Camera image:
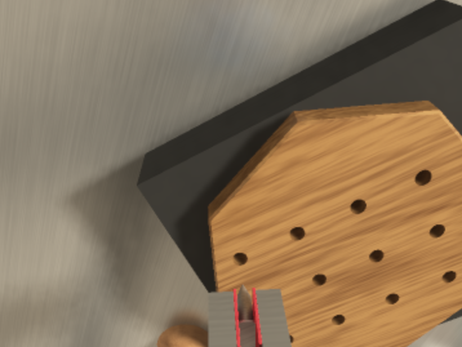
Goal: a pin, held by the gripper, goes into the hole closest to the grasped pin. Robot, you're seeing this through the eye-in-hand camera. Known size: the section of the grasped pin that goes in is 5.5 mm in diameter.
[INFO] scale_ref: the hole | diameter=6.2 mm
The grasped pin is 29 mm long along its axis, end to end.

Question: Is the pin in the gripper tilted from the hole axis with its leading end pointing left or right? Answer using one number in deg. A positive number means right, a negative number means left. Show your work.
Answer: Leading end at [242, 285]
20 mm back along its center line: [245, 319]
If it were straight, that would be at [245, 319]
The difference has a component of 0.1 px left
At about 2.91 px/mm, that's 0.1 / 2.91 = 0.0 mm
Its back end leans asin(0.0 / 20) = 0° that way
So: 0
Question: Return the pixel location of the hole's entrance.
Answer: [240, 259]
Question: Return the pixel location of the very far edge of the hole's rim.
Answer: [240, 265]
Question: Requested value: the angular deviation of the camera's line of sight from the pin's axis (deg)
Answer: 35°
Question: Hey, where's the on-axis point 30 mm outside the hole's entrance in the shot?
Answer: [244, 304]
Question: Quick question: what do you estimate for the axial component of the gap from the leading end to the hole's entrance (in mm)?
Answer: 18.3 mm
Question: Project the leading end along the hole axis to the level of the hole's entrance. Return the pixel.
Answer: [240, 259]
